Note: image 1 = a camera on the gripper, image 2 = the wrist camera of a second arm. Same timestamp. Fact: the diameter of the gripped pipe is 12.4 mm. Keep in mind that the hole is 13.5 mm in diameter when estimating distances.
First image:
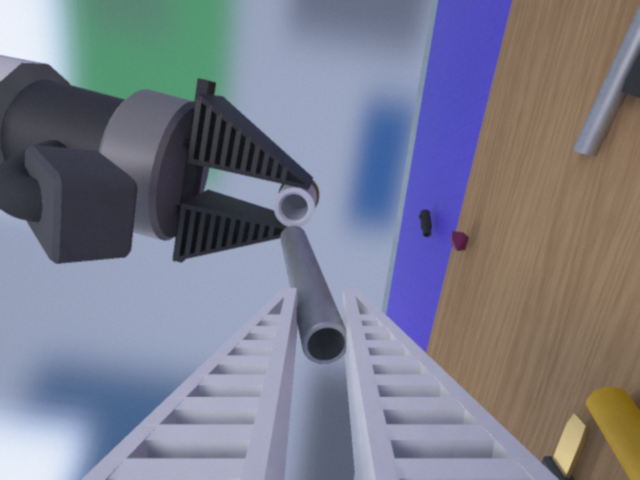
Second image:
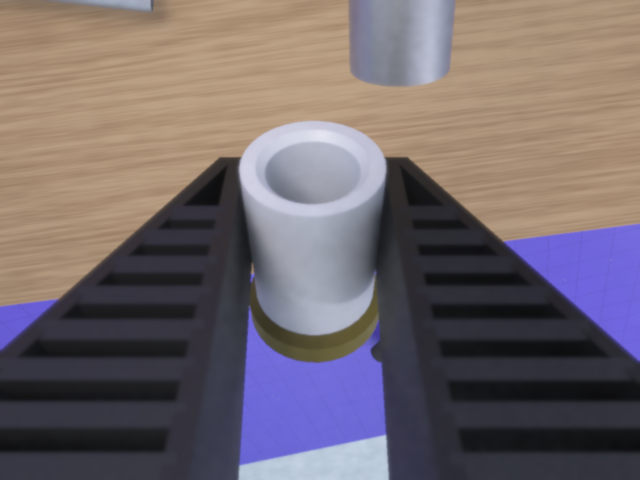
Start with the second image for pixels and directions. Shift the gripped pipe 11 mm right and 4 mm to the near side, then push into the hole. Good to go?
Not yet. That move goes the wrong way. Tilt the gripped pipe's rear end 3.5° right and 9.8° to the near side, pivoting on its leading end. Shift the gripped pipe 11 mm left and 4 mm to the near side. Then slide it straight in.
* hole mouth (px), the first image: (294, 207)
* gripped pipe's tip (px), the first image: (293, 238)
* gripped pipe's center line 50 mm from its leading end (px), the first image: (306, 280)
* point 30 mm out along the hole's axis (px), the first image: (288, 224)
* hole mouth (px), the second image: (312, 164)
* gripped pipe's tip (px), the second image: (399, 67)
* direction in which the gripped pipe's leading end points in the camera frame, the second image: [0.06, 0.81, 0.59]
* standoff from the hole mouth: 13 mm
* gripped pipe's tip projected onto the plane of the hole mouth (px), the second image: (390, 148)
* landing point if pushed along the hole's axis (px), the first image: (295, 230)

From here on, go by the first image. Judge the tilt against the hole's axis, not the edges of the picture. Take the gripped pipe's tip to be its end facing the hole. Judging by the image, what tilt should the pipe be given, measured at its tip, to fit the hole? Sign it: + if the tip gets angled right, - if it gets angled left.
9.8°

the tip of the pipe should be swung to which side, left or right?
right

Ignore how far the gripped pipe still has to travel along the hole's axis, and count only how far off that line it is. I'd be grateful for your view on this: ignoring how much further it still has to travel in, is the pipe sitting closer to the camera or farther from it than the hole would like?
farther

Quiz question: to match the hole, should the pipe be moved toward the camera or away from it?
Toward it
